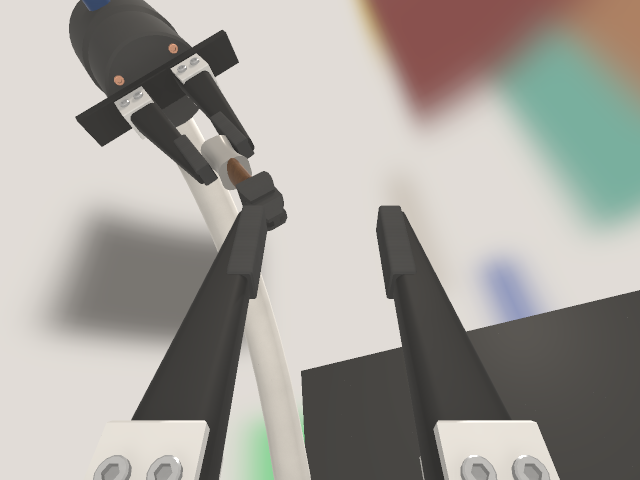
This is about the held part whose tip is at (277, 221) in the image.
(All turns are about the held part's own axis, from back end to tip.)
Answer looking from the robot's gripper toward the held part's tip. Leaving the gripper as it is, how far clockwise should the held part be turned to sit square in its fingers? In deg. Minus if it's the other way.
+9.8
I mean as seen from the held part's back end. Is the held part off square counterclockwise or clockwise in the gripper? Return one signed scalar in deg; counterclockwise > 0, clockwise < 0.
+9.8
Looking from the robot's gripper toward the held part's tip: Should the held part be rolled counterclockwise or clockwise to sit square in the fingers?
Clockwise
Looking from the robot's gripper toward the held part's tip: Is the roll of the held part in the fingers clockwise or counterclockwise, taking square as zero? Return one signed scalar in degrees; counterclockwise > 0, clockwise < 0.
+9.8
